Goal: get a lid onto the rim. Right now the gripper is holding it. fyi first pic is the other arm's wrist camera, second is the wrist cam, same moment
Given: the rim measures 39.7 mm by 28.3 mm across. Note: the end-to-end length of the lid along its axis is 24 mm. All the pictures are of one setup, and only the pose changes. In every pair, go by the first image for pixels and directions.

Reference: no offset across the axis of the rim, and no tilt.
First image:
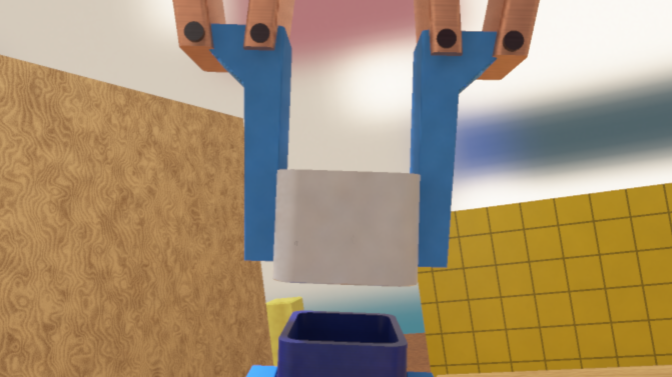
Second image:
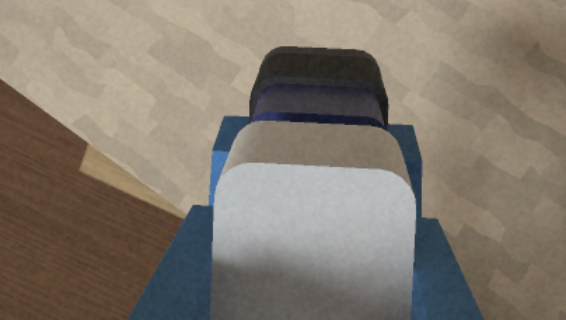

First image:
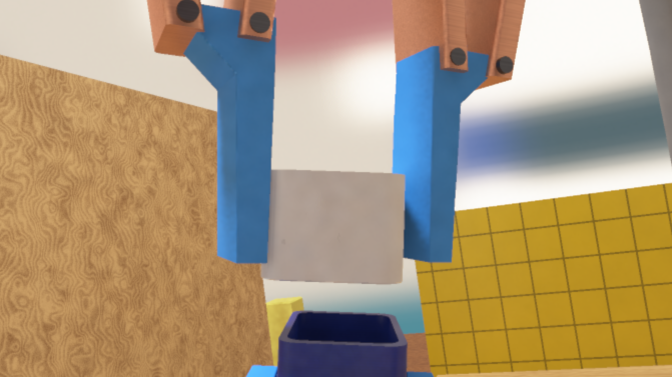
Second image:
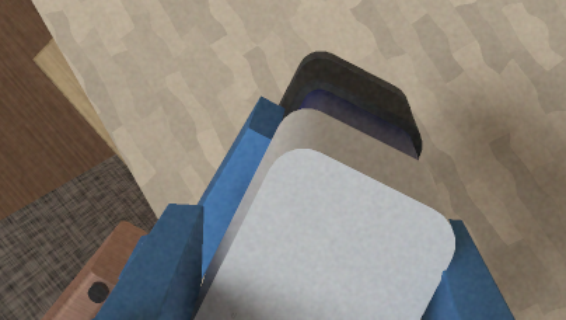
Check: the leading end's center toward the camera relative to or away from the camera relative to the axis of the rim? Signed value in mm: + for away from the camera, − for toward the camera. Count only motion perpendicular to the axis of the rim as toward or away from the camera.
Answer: 2

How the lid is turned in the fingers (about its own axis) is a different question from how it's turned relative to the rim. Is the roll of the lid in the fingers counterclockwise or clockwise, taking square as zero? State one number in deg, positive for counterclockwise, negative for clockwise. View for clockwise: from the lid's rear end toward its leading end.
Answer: -24

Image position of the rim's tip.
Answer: (343, 325)

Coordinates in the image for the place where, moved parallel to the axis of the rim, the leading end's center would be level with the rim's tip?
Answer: (330, 323)

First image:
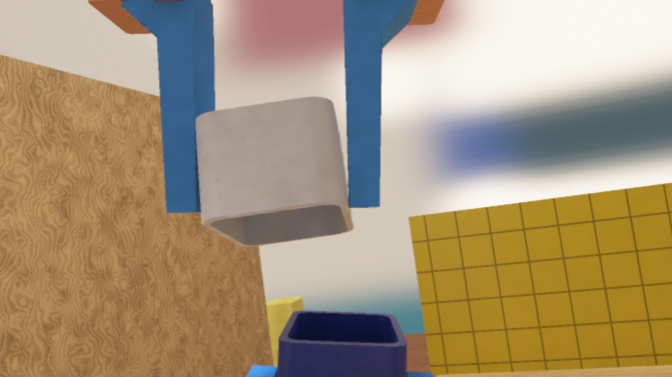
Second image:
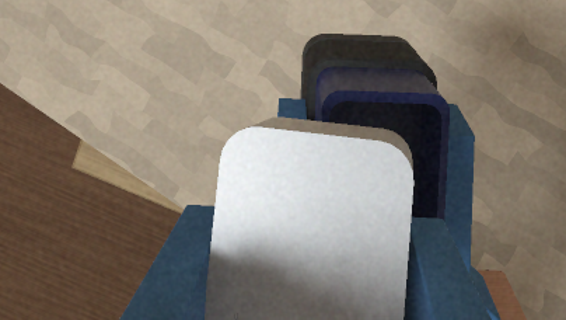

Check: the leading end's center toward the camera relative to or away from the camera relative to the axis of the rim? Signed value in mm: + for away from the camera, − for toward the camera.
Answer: -2

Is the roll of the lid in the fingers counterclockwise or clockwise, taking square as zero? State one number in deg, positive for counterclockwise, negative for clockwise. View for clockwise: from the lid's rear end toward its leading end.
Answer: -3

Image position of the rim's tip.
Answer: (343, 325)

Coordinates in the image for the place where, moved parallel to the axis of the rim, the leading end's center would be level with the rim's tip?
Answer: (282, 326)

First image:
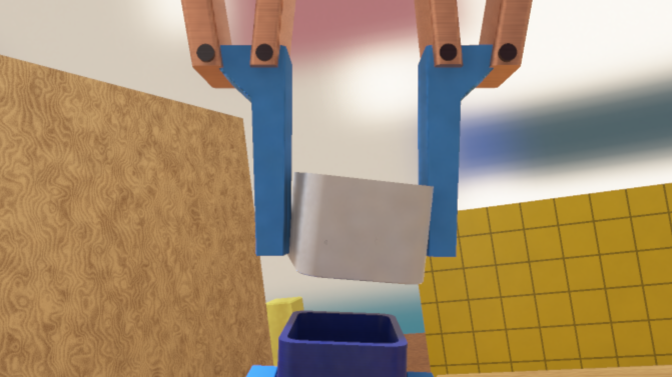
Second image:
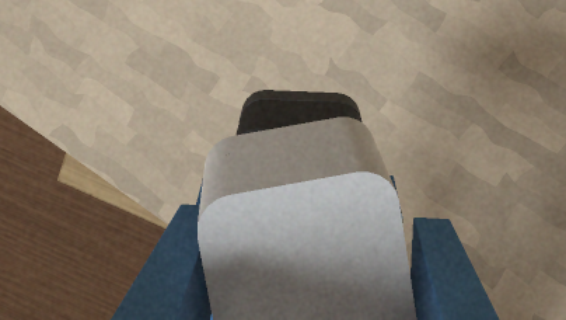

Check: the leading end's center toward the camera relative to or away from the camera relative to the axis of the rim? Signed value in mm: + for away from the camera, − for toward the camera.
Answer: 15

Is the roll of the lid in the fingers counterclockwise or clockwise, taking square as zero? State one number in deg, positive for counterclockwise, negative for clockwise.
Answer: 11

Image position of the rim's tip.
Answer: (343, 325)

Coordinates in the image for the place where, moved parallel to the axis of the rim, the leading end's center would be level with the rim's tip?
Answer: (346, 315)

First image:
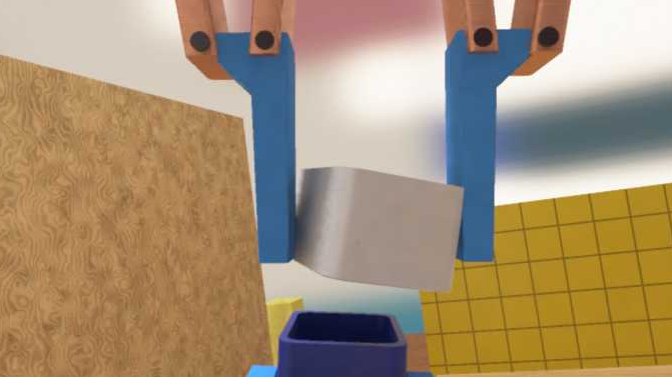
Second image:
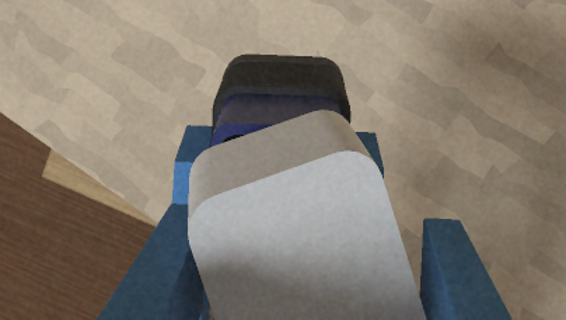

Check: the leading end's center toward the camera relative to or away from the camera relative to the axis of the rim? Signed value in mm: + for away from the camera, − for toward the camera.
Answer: 3

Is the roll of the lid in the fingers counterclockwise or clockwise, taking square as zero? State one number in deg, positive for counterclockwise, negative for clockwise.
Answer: 20

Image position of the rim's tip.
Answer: (343, 325)

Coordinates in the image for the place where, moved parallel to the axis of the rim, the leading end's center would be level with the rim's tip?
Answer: (359, 324)

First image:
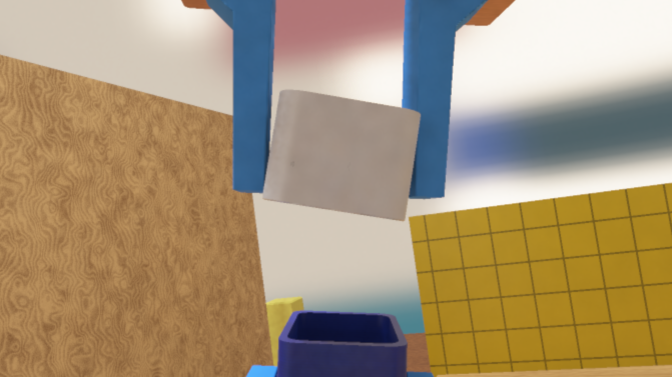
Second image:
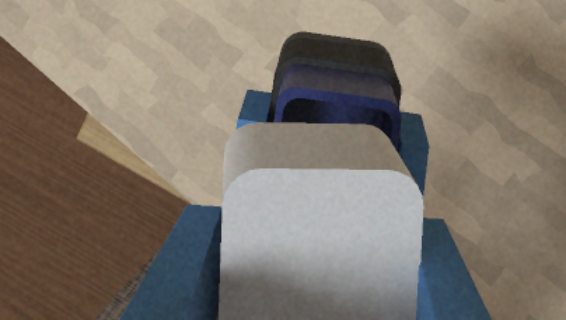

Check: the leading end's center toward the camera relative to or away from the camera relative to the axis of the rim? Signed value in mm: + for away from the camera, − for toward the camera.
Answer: -1

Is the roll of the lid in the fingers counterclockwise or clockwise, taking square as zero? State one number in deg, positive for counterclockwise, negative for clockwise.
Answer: 0

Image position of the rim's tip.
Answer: (343, 325)

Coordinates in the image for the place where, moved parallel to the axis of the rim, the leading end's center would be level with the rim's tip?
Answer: (325, 326)
